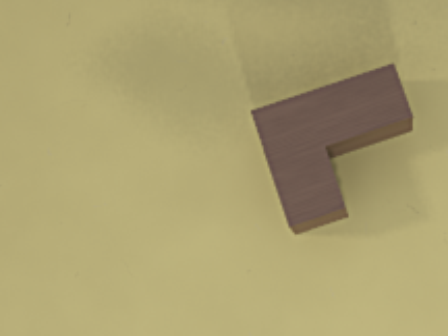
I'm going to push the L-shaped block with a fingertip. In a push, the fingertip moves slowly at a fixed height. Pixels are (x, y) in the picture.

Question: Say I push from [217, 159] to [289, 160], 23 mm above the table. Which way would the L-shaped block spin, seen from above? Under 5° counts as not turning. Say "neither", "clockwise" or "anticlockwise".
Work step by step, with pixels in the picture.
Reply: In the picture, it goes mostly right.
The center of mass is at [326, 142].
The push's line passes below the center of mass.
Pushing right, below the center of mass, turns it counterclockwise.
Answer: anticlockwise
